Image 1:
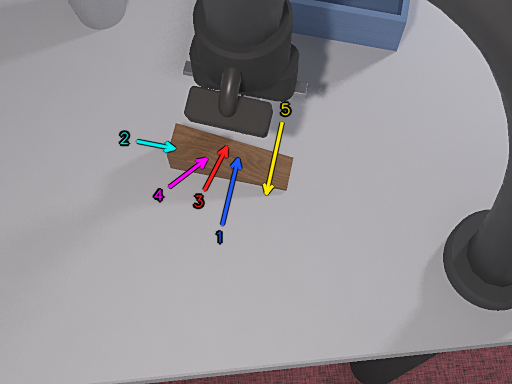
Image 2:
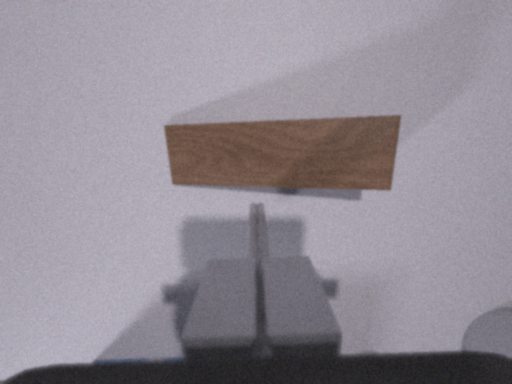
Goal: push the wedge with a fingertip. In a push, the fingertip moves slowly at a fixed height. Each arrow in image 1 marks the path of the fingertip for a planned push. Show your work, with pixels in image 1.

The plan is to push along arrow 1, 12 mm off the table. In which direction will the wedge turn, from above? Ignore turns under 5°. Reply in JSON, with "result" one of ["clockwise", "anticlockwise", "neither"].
Center of mass: [215, 156]
Path: [222, 224] to [237, 159]
Looking along the push, its line passes 22 mm right of the center of mass.
Pushing on the right turns it counterclockwise.
Answer: {"result": "anticlockwise"}
